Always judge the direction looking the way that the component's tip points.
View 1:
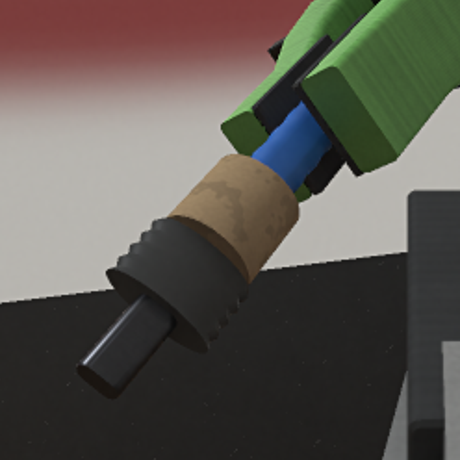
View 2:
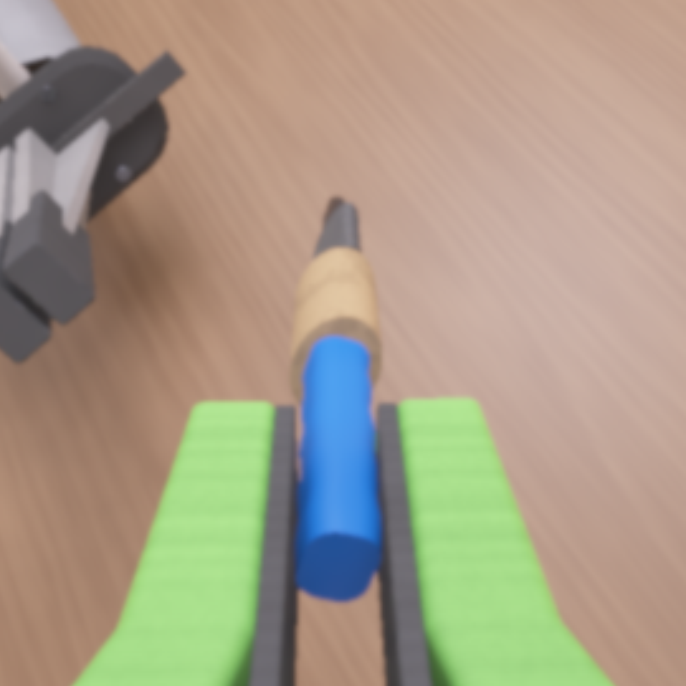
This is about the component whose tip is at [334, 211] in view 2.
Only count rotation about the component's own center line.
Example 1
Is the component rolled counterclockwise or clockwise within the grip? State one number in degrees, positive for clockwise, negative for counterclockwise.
17
